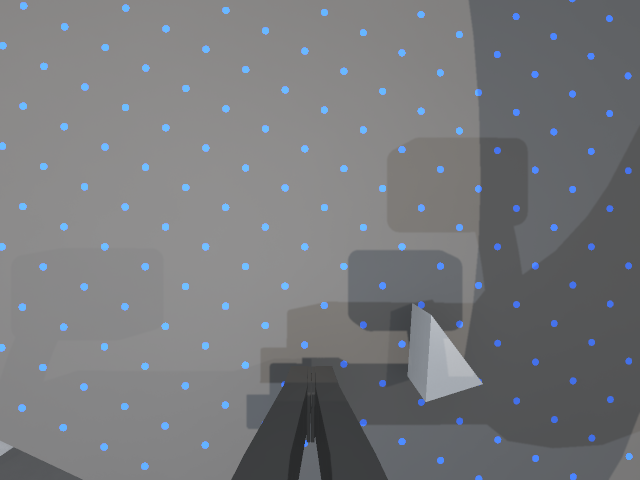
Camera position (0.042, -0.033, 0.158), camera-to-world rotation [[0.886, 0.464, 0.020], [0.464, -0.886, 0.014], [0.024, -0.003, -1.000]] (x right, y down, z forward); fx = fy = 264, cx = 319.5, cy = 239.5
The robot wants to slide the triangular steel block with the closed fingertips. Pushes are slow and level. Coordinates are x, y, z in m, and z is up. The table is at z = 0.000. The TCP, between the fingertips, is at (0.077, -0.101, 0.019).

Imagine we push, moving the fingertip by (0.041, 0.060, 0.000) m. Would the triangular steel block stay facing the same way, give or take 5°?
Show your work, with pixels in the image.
The push goes from (311, 386) to (431, 319).
In the image, it goes mostly right.
The center of mass is at (435, 355). Projected to the push's height, it's at (440, 361).
The push's line passes above the center of mass.
Pushing right, above the center of mass, turns it clockwise.
Answer: No.

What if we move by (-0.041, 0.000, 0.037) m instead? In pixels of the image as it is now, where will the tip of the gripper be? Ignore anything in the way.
(214, 391)

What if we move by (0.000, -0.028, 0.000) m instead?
(286, 434)

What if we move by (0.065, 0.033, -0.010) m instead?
(439, 376)

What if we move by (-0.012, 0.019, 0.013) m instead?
(306, 353)

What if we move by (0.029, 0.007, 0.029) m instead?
(381, 440)

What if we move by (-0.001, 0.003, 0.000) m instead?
(312, 379)

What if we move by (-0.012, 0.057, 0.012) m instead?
(343, 283)

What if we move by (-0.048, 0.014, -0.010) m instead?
(247, 315)
